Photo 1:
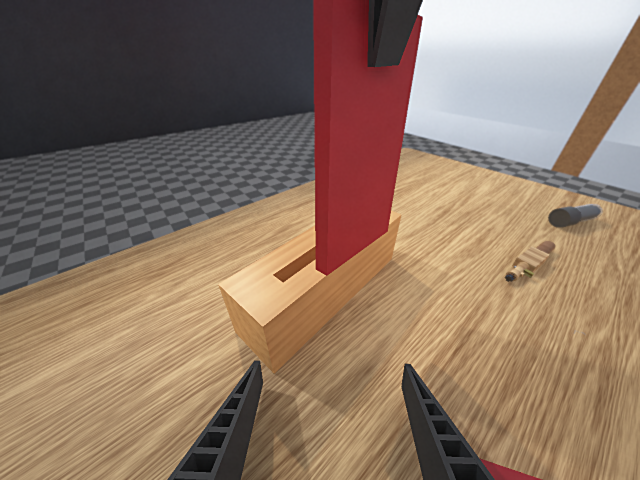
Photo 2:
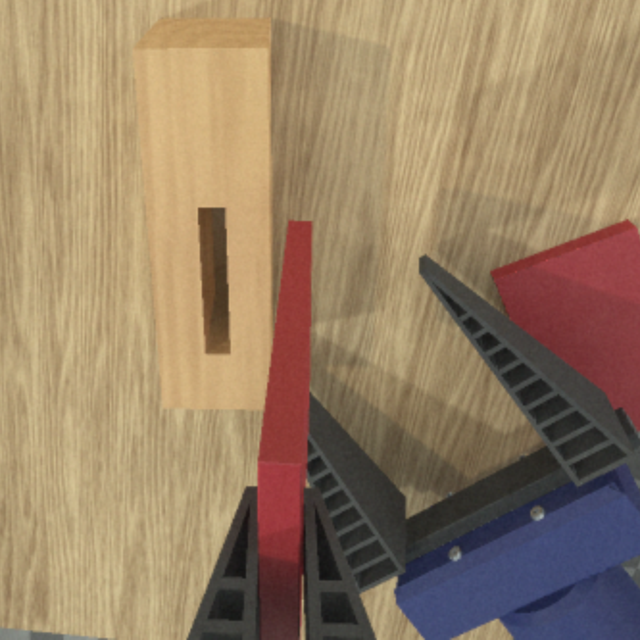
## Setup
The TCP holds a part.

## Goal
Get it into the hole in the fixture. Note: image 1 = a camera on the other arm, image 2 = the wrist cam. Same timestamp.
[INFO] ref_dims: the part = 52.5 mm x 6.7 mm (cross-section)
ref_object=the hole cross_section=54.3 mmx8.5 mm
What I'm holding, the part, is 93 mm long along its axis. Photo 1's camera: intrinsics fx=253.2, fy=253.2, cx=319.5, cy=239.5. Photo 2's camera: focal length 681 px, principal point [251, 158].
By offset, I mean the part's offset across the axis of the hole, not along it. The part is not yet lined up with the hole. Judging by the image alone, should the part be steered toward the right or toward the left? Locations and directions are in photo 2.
Toward the left
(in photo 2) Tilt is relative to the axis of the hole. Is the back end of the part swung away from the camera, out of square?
No
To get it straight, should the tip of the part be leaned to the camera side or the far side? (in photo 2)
Lean it 4° to the camera side.
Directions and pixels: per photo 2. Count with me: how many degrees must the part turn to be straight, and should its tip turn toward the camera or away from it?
4 degrees, toward the camera.
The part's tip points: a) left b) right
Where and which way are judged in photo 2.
b
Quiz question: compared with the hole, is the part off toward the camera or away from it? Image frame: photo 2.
Toward it
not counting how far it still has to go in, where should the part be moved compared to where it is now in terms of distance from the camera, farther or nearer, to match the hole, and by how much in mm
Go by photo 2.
farther, 5.8 mm
